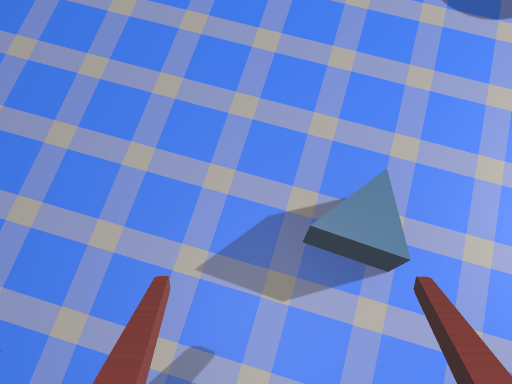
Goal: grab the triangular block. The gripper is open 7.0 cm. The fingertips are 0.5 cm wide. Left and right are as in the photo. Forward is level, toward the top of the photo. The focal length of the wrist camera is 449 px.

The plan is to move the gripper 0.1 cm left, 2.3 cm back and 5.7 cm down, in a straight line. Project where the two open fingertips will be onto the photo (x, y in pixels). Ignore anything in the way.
(189, 360) and (368, 360)

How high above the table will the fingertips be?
-1.5 cm

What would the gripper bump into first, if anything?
The table

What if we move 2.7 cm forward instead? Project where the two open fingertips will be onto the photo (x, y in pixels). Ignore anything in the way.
(175, 191) and (404, 192)

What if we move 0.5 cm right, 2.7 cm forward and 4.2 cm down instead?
(206, 224) and (385, 225)

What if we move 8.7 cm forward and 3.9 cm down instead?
(198, 87) and (361, 87)

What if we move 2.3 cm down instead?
(182, 290) and (392, 291)

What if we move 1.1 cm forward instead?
(172, 244) and (410, 245)
